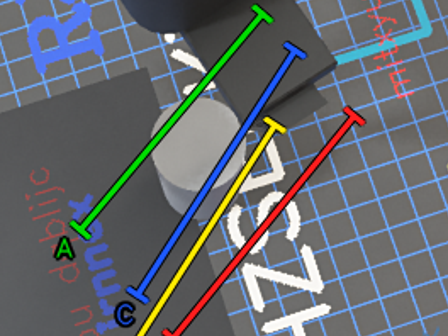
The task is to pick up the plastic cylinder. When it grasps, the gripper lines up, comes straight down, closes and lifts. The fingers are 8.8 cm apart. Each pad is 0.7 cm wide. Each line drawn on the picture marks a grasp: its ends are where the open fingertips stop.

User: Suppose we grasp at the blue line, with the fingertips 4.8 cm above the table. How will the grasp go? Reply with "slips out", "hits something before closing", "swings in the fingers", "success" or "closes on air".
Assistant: success
